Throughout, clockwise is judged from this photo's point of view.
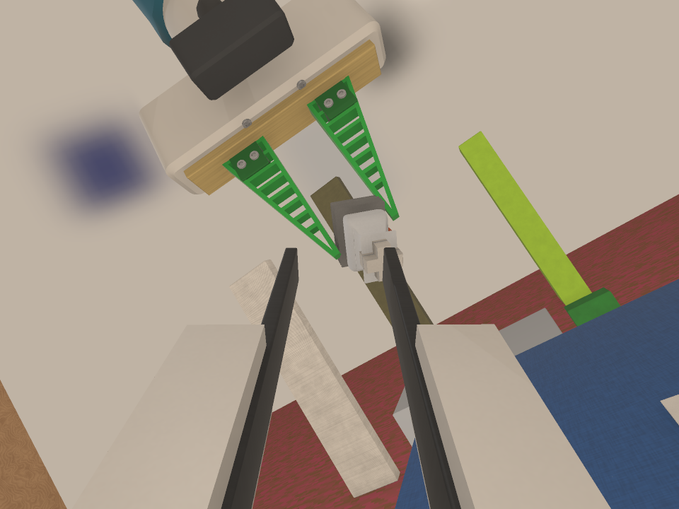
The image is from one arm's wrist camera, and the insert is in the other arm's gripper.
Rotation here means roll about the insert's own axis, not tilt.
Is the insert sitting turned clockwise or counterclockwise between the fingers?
clockwise

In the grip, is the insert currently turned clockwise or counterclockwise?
clockwise
